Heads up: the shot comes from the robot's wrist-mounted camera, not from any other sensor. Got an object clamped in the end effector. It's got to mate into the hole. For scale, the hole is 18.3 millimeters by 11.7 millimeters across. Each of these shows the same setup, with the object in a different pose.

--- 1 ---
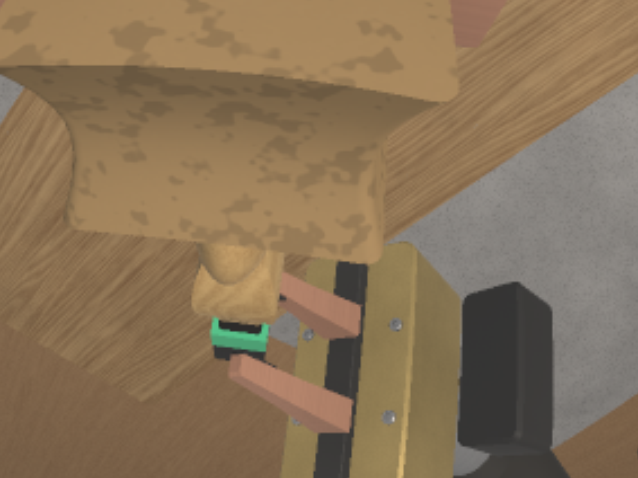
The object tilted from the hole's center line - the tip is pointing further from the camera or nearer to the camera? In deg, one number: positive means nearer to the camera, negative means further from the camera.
0
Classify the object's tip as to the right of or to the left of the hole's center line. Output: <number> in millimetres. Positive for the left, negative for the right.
0.1
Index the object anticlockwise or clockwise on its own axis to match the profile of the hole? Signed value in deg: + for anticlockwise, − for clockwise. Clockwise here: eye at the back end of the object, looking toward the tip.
0
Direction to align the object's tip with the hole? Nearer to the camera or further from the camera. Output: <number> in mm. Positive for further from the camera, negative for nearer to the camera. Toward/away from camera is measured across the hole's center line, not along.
0.0
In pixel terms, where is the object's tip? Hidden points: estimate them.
[243, 296]
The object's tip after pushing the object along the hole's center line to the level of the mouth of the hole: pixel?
[243, 300]

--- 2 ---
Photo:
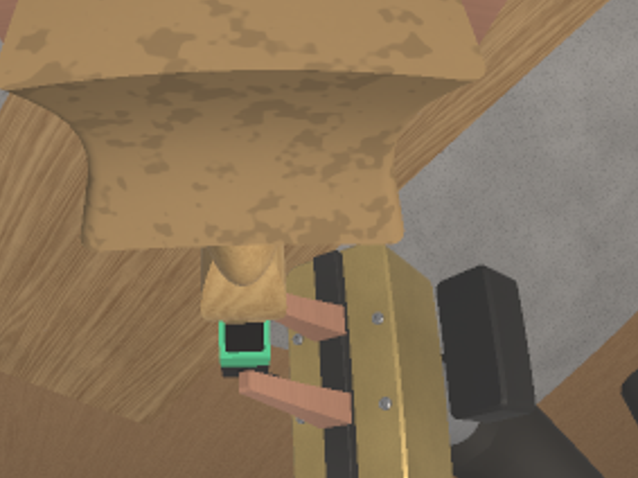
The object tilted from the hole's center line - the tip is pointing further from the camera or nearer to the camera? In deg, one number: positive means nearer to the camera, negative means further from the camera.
0
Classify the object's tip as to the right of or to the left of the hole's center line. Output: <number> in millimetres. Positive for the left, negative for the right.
0.0
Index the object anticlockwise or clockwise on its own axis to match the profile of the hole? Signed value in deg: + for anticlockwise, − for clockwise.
0
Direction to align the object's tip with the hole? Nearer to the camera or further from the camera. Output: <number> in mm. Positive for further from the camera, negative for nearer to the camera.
-0.3
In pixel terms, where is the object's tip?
[243, 296]
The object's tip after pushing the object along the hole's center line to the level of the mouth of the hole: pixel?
[244, 322]
